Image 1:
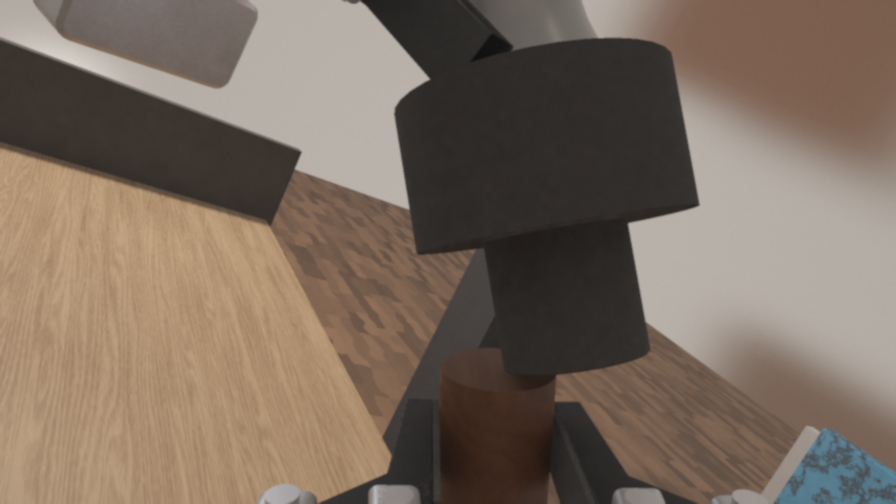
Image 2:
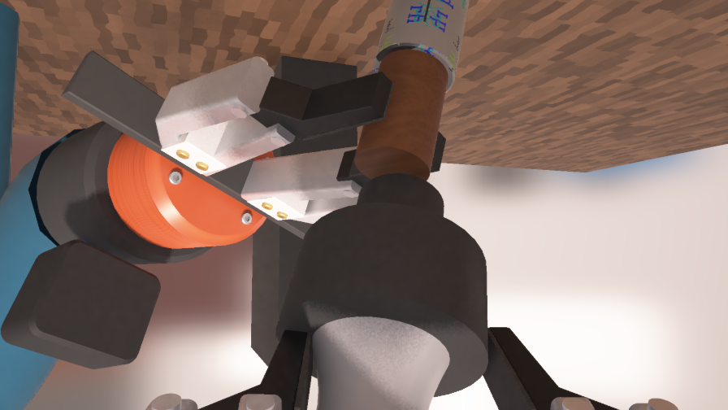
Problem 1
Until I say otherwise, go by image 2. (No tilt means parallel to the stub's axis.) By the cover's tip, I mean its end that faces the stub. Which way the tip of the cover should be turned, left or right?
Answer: It should be turned to the right.

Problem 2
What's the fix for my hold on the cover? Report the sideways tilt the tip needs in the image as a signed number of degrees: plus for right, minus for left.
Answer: 3°

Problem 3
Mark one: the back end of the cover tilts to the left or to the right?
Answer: right

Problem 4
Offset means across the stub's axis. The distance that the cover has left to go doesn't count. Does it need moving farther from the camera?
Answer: No.

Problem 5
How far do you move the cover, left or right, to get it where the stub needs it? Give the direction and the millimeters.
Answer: 4.7 mm left

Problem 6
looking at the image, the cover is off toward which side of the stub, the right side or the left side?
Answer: the right side

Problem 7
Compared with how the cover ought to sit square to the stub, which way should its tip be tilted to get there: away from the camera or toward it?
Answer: Toward it

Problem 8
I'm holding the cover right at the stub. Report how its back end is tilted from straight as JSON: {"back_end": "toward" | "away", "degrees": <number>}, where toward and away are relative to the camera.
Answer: {"back_end": "toward", "degrees": 17}

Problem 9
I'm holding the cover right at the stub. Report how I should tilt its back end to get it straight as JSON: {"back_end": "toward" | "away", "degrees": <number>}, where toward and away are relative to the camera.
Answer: {"back_end": "away", "degrees": 17}
